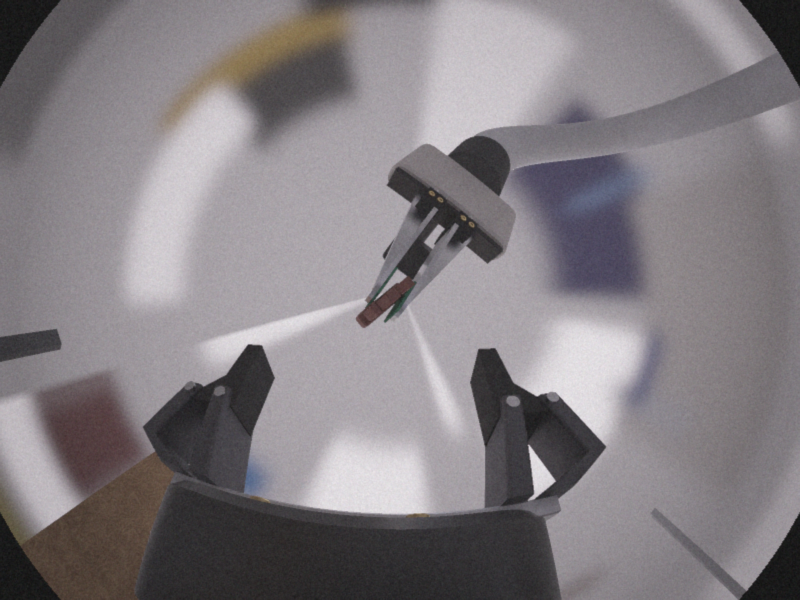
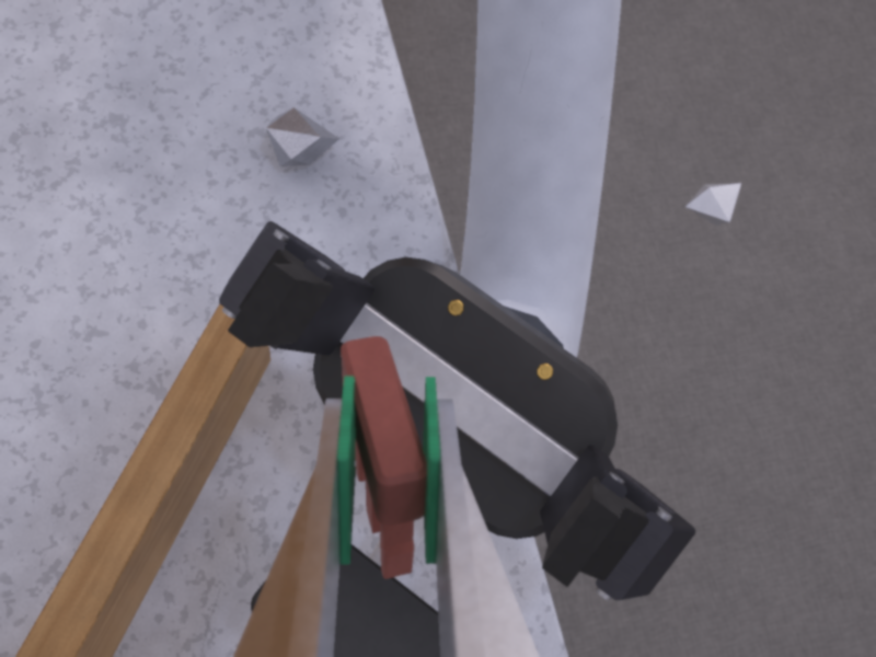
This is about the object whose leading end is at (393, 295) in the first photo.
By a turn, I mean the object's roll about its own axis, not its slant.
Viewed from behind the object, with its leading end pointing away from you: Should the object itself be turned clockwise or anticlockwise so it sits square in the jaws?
clockwise
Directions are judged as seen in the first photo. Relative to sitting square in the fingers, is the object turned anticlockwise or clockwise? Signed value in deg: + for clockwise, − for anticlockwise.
14
